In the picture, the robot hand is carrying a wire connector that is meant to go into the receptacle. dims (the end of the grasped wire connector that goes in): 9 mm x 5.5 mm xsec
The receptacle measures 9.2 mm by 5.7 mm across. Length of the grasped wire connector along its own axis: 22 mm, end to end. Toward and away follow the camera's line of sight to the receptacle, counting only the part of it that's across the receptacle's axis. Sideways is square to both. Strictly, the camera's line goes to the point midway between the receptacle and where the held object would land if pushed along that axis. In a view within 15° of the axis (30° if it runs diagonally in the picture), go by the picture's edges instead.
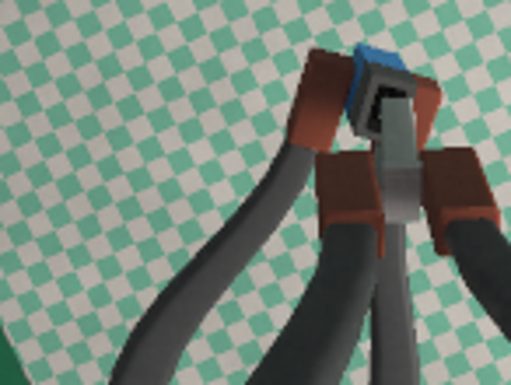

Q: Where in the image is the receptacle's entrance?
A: (386, 110)
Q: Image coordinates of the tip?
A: (396, 118)
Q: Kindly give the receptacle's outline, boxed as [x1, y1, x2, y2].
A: [364, 83, 408, 137]
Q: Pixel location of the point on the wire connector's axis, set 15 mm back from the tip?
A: (400, 169)
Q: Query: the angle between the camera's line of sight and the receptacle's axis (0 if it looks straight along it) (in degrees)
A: 20
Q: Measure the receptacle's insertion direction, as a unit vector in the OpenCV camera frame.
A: [-0.05, -0.16, 0.99]
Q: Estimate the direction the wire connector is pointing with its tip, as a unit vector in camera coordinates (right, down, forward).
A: [0.07, -0.43, 0.90]
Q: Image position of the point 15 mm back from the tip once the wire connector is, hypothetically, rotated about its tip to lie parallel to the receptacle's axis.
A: (411, 147)
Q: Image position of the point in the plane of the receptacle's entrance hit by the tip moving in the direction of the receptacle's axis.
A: (388, 103)
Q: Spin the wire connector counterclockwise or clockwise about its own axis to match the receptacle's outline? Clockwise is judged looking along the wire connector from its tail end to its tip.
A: Clockwise
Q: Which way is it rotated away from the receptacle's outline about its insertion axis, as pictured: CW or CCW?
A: CCW
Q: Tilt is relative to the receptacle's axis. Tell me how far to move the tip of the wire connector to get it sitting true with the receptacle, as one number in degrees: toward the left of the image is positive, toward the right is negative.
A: 13°
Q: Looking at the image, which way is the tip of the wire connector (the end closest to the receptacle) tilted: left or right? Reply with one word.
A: right
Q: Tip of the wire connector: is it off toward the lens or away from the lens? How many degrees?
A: Toward the lens, 11°
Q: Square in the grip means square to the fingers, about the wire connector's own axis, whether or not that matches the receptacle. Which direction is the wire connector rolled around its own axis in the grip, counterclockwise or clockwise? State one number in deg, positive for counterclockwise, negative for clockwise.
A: 0
